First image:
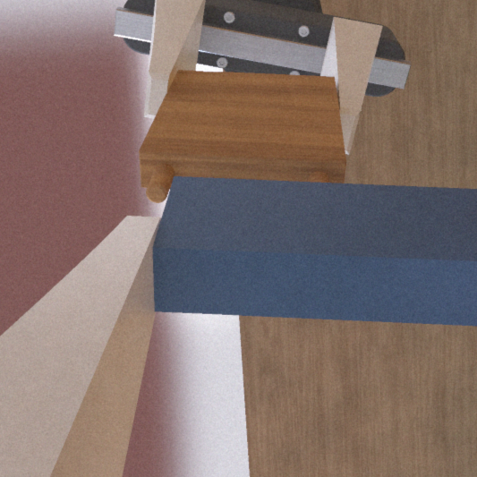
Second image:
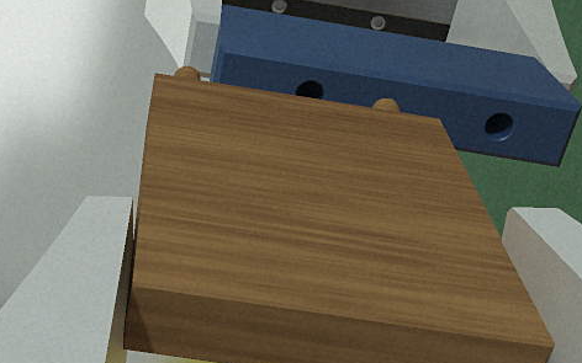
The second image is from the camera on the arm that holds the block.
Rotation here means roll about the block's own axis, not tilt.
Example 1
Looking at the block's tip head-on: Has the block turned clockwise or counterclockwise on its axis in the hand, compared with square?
counterclockwise

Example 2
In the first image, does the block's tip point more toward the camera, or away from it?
toward

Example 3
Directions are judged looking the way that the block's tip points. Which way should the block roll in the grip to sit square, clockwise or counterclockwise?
counterclockwise

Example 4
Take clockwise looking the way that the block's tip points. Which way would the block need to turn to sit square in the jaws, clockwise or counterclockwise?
counterclockwise

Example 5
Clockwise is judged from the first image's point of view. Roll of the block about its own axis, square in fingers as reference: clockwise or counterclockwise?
counterclockwise

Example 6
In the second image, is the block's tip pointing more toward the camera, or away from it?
away
